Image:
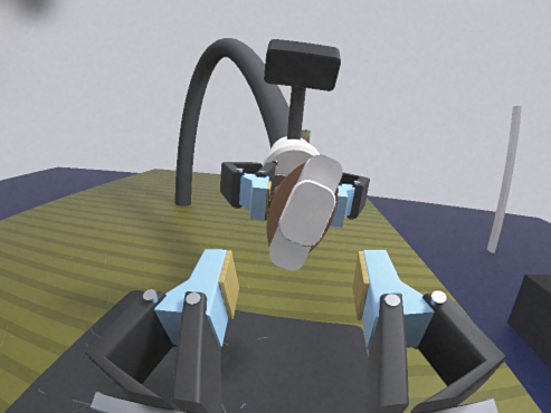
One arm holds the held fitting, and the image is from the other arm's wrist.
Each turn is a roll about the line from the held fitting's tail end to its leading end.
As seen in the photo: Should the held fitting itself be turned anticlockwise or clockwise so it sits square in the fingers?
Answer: anticlockwise
